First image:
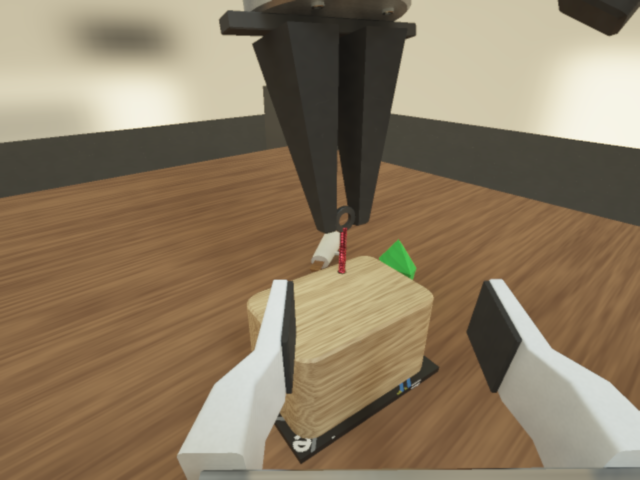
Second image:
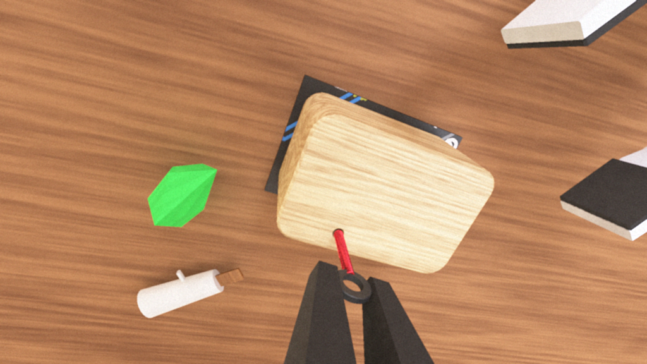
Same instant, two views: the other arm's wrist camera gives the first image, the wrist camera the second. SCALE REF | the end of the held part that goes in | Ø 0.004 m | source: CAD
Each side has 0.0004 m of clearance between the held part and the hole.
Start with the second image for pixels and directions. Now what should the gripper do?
It's lined up and straight, so guide it straight in.
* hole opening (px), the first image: [341, 271]
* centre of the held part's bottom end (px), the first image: [341, 271]
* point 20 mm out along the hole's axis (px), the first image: [343, 239]
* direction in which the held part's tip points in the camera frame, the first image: [-0.01, 0.89, 0.46]
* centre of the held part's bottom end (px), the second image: [338, 233]
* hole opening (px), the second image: [338, 233]
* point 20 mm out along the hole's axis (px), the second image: [346, 263]
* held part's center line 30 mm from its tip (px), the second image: [351, 283]
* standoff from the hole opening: 0 mm
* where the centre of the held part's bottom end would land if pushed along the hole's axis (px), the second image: [338, 233]
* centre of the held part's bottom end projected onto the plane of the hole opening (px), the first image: [341, 271]
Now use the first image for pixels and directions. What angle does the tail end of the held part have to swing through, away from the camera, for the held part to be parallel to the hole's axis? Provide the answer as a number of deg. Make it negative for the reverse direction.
0
